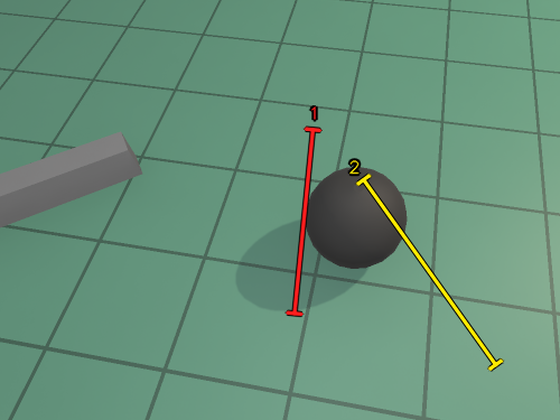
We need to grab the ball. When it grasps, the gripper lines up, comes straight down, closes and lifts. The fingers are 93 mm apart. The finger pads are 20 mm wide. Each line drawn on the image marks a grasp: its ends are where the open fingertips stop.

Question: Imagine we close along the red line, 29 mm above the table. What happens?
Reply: It slips out of the fingers as they lift.
